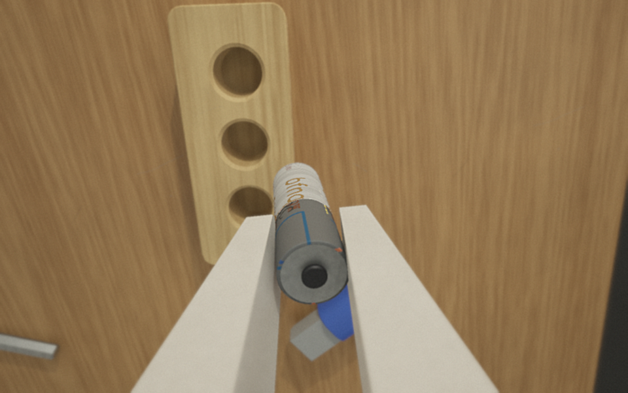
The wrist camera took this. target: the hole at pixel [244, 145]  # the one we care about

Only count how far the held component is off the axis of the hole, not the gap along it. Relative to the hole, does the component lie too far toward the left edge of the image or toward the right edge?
It lies too far toward the right edge.
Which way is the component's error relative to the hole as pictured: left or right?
Right
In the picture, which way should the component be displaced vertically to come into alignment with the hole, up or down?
Up
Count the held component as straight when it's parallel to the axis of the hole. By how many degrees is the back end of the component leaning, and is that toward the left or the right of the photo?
4°, toward the right.
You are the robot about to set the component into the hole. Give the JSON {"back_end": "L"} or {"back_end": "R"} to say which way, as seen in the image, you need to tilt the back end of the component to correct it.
{"back_end": "L"}
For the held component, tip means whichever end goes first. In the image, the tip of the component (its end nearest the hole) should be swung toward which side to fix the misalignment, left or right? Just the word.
right
